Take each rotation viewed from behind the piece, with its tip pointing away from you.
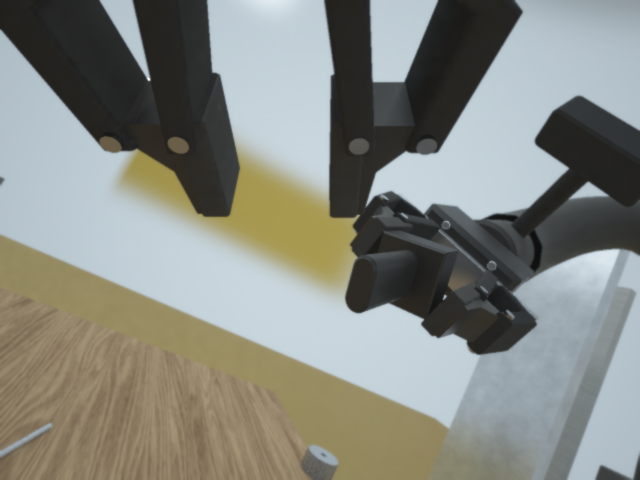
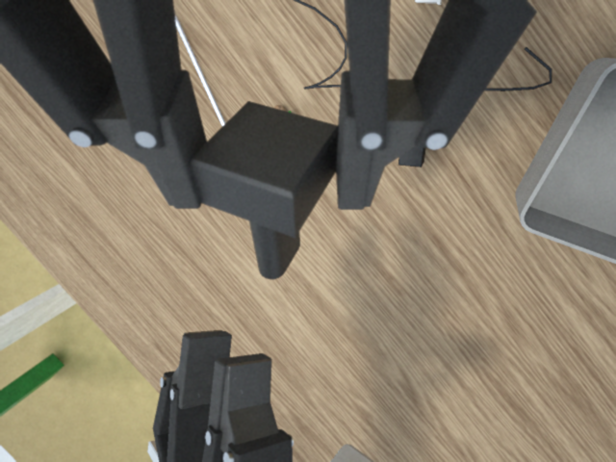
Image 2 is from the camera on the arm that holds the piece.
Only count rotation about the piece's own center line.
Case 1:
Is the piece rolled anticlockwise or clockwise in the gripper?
Clockwise
